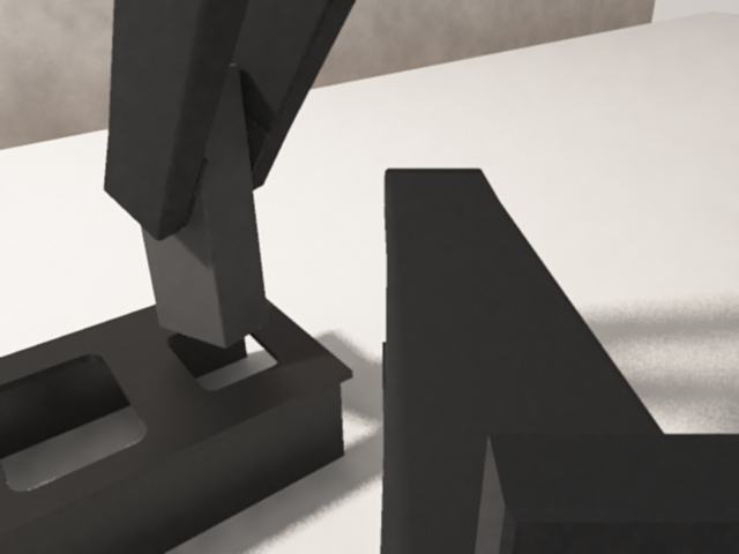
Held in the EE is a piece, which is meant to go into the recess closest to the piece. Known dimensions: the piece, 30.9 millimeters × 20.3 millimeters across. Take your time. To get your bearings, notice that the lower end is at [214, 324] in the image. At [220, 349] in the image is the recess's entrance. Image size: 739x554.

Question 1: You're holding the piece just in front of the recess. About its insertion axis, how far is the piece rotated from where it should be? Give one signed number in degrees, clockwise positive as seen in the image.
-20°
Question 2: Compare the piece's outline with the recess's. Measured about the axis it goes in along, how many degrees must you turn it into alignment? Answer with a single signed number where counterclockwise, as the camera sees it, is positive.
-20 degrees
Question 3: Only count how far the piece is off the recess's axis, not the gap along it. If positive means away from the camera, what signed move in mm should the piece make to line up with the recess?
-2.1 mm
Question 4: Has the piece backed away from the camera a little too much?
Yes
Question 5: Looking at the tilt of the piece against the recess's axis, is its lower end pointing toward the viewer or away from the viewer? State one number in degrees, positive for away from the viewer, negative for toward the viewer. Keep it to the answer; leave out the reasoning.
-6
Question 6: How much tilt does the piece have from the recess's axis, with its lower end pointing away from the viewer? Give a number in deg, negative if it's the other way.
-6
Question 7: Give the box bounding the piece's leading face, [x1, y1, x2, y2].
[158, 302, 270, 349]
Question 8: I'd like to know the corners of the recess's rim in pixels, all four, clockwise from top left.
[162, 339], [232, 313], [283, 361], [207, 394]
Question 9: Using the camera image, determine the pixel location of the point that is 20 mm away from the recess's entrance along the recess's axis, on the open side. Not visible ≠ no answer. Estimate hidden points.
[212, 298]
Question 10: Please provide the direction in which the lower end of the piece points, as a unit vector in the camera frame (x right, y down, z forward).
[0.04, 0.91, 0.40]
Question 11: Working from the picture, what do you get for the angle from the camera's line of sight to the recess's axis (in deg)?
55
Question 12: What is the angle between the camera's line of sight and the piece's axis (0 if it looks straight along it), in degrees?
64
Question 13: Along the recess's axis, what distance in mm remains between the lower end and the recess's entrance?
9.1 mm
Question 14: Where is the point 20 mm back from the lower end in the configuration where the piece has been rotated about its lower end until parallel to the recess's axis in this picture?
[205, 270]
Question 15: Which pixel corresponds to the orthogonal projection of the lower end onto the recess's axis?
[217, 327]
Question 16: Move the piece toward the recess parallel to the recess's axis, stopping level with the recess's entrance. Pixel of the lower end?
[218, 346]
